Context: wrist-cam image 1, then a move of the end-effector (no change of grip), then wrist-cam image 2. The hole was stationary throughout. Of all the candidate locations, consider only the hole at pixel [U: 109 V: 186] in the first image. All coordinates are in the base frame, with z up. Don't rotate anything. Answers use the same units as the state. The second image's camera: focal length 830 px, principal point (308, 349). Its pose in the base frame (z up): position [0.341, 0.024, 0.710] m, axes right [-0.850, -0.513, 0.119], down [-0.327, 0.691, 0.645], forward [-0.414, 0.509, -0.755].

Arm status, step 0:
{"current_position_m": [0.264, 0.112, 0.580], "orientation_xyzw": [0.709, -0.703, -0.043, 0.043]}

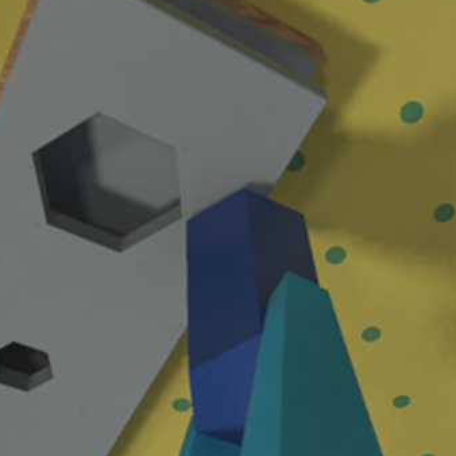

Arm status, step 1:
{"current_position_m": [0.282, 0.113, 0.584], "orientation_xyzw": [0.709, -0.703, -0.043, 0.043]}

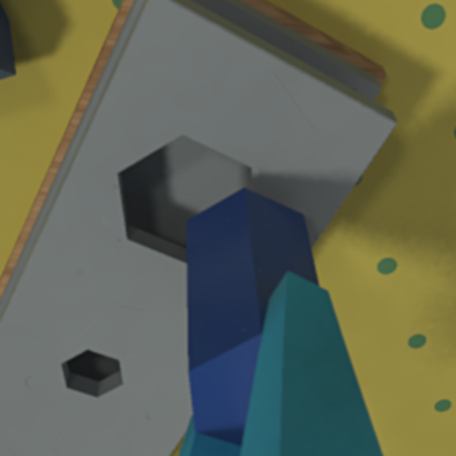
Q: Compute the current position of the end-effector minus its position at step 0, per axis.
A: [0.018, 0.001, 0.004]
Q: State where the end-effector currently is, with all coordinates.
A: [0.282, 0.113, 0.584]
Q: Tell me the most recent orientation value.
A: [0.709, -0.703, -0.043, 0.043]
